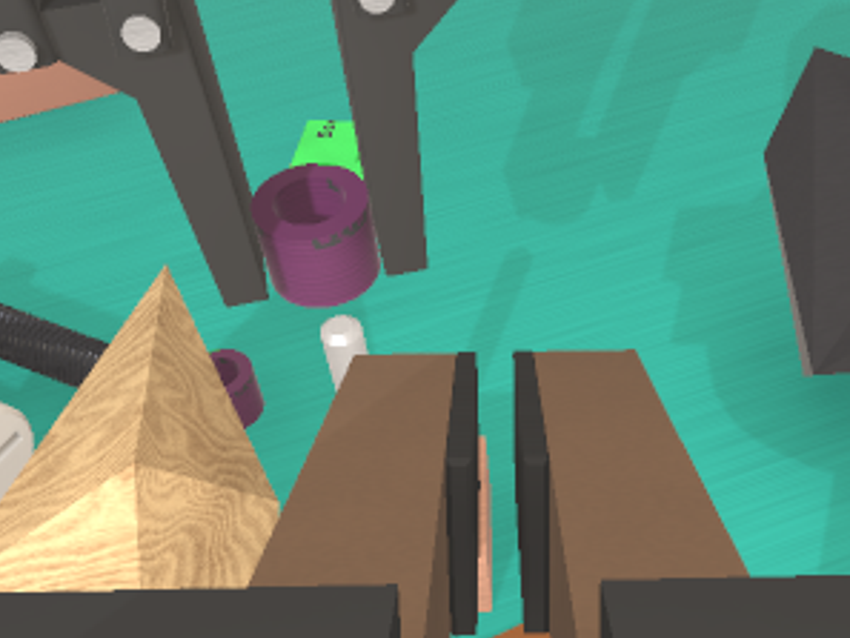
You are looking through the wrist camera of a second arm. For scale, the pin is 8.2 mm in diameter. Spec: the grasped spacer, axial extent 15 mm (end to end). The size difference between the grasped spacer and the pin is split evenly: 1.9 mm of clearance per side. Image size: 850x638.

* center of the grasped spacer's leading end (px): (326, 269)
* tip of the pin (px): (339, 325)
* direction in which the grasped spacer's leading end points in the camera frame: [0.04, 0.60, 0.80]
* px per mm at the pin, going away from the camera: 3.8
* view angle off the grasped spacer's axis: 47.9°
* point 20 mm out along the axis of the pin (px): (320, 250)
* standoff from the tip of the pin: 22.3 mm
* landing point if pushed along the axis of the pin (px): (347, 352)
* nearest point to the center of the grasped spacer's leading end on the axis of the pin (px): (317, 241)

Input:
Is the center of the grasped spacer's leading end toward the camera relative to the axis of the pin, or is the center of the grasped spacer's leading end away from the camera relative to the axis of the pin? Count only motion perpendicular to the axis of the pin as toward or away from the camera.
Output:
toward

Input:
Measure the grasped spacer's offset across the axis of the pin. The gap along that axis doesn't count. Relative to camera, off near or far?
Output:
Near
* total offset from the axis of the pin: 7.4 mm
